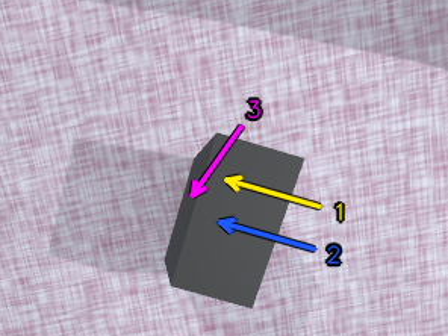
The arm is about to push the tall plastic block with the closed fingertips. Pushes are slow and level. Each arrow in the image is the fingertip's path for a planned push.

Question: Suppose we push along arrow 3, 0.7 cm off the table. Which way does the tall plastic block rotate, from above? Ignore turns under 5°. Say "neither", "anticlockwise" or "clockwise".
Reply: anticlockwise
